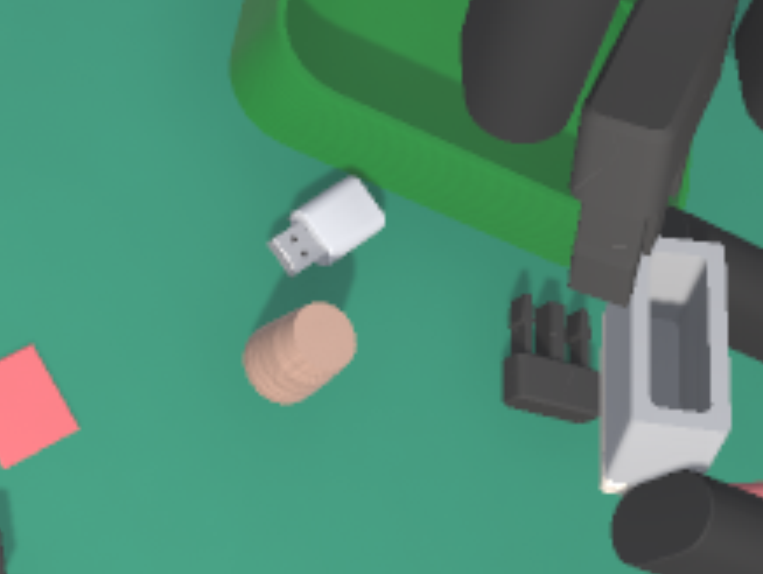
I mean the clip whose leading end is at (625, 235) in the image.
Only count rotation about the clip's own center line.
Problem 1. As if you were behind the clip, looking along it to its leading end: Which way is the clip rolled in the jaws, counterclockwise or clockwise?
Clockwise
